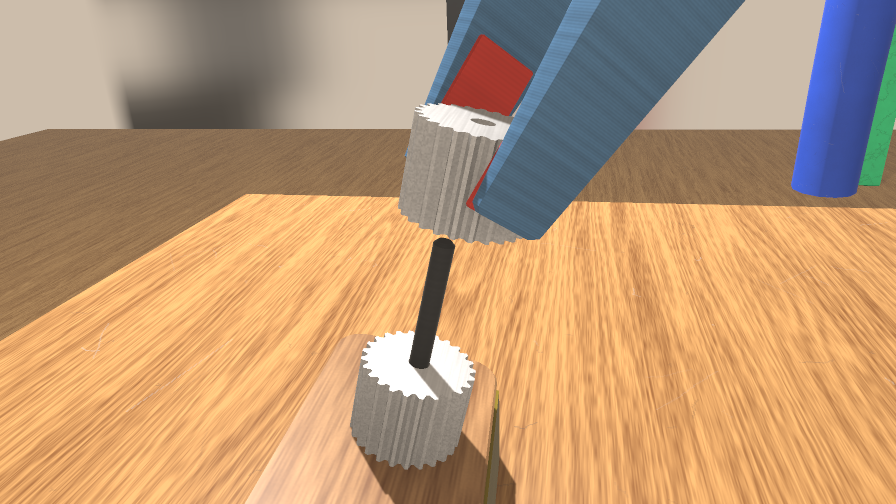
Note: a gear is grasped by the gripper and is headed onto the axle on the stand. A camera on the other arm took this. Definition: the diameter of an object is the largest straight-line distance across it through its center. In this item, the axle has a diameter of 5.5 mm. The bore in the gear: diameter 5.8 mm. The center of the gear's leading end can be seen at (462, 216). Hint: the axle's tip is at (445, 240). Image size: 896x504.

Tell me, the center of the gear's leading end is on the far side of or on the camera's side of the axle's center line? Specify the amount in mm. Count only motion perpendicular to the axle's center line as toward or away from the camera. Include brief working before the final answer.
Leading end at (462, 216), axle at (445, 240)
Gap along the axis ≈ 7.7 mm
Pushed straight on, it lands at (456, 246)
Its miss has a component of 2.8 px towards the camera
Scale that way ≈ 1.61 px/mm
Offset = 2.8 / 1.61 = 1.7 mm
Final answer: 1.7 mm to the camera's side
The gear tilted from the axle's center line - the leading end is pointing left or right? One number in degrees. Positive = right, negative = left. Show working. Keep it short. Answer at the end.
Leading end at (462, 216)
20 mm back along its center line: (480, 133)
If it were straight, that would be at (480, 133)
The difference has a component of 0.0 px left
At about 4.51 px/mm, that's 0.0 / 4.51 = 0.0 mm
Its tail end leans asin(0.0 / 20) = 0° that way
Final answer: 0
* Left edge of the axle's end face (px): (437, 239)
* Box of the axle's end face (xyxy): [437, 237, 452, 244]
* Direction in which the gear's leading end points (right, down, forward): [-0.19, 0.90, 0.40]
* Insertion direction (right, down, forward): [-0.19, 0.90, 0.40]
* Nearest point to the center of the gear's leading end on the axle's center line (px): (451, 211)
